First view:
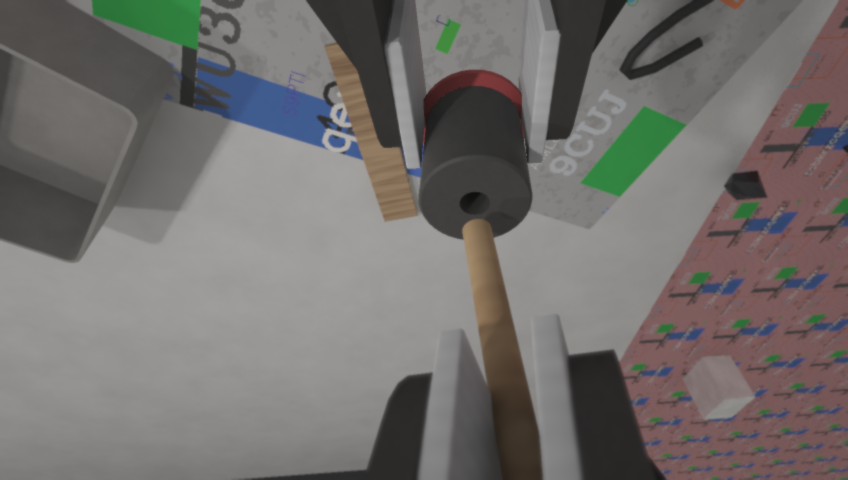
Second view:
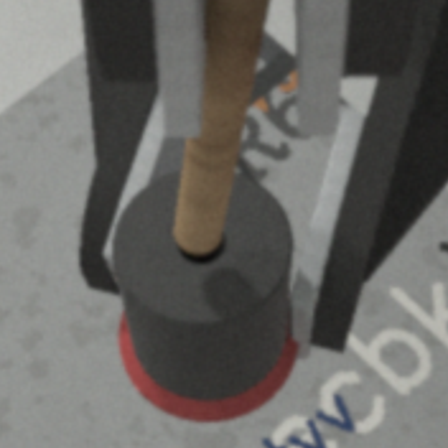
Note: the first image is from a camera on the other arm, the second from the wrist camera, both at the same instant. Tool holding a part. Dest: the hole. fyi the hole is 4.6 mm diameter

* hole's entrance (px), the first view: (474, 203)
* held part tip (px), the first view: (476, 230)
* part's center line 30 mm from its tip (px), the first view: (517, 438)
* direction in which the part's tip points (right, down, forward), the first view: [-0.05, -0.69, 0.73]
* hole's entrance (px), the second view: (201, 242)
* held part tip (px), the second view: (197, 232)
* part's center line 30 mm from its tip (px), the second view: (236, 4)
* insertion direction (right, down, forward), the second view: [0.11, 0.38, 0.92]
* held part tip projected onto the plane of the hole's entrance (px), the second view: (199, 255)
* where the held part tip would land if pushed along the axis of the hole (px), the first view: (476, 209)
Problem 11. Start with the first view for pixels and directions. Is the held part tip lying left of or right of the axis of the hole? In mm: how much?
right, 0.2 mm
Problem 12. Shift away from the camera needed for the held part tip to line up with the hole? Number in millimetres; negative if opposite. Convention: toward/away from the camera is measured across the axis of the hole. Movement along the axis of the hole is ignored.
-1.3
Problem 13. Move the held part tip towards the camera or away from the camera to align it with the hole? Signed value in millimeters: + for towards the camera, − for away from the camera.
1.3
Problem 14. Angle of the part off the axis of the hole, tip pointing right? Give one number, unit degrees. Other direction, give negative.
-6
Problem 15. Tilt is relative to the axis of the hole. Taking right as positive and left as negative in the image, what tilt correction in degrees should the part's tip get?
6°
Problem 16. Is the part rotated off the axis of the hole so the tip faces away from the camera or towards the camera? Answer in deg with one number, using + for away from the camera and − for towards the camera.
3
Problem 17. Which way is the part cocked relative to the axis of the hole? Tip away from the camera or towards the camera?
away
